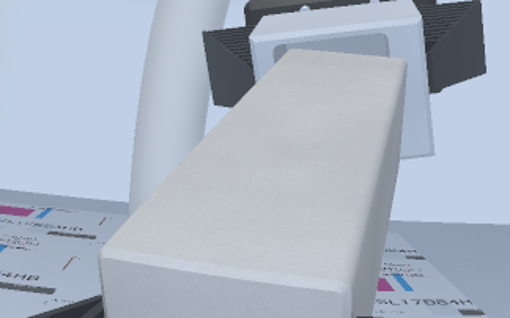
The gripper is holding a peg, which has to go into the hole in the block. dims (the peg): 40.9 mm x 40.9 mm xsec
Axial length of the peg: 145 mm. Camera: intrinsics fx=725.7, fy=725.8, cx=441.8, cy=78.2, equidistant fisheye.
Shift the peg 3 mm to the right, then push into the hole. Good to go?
Not yet. That move goes the wrong way. Swing the peg's tail end 8 degrees to the right, pivoting on its tip. Twist it 10 degrees anticlockwise, as seen from its tail end. Move the peg 3 mm to the left. Then push it straight in.

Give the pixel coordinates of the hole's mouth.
(336,94)

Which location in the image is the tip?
(343,110)

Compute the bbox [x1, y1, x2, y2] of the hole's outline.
[271, 32, 399, 154]

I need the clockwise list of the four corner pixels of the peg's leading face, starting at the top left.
(291,50), (404,61), (395,168), (287,157)

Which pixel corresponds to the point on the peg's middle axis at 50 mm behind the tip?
(318,164)

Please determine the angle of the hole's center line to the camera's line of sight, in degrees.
16 degrees

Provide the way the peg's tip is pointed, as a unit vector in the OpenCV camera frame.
[0.01, -0.25, 0.97]

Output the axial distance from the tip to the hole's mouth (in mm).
18 mm

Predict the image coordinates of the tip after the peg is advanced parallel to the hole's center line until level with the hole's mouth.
(344,96)

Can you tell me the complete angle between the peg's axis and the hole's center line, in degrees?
8 degrees
